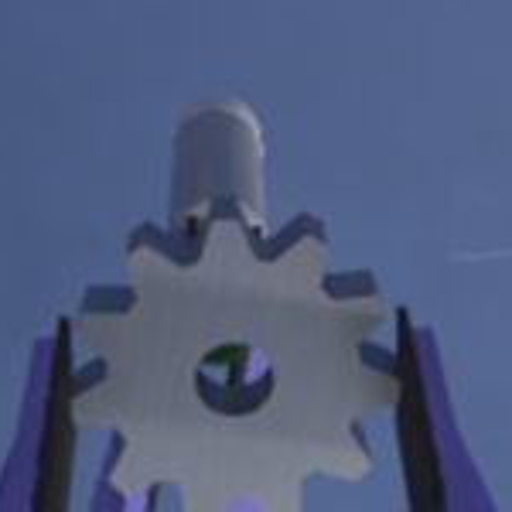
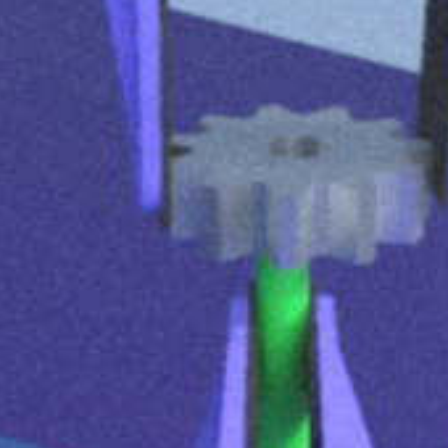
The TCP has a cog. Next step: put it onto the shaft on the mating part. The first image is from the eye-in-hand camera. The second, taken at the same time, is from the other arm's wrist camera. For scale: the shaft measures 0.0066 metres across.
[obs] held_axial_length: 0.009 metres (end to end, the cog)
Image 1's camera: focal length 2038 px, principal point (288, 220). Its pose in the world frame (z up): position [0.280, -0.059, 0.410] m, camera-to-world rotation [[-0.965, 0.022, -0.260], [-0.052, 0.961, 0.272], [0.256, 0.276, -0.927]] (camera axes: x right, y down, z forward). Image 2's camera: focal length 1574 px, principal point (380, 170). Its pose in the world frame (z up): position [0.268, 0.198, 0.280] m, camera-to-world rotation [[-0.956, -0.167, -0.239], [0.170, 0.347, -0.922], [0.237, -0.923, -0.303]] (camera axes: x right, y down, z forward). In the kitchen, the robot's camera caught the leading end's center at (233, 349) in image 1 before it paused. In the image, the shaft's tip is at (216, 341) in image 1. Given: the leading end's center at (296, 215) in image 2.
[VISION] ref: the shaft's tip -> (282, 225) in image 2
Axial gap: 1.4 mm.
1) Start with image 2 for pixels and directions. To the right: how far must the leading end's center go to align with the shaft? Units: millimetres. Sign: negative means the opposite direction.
-1.9

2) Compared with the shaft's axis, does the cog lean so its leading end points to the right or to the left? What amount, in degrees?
0 deg

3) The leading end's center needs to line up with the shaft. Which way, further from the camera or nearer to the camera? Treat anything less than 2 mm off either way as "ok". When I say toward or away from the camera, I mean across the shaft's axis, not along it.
ok
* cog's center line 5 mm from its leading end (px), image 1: (234, 365)
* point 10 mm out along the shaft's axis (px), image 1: (216, 373)
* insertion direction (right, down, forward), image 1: [-0.03, -0.27, 0.96]
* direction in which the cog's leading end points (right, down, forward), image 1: [-0.03, -0.27, 0.96]
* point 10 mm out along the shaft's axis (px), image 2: (281, 151)
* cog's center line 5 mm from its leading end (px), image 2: (296, 179)
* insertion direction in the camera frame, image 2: [-0.02, 0.94, 0.35]
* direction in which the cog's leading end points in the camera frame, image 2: [-0.02, 0.94, 0.35]
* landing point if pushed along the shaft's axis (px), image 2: (296, 226)
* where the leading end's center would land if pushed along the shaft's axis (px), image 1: (233, 345)
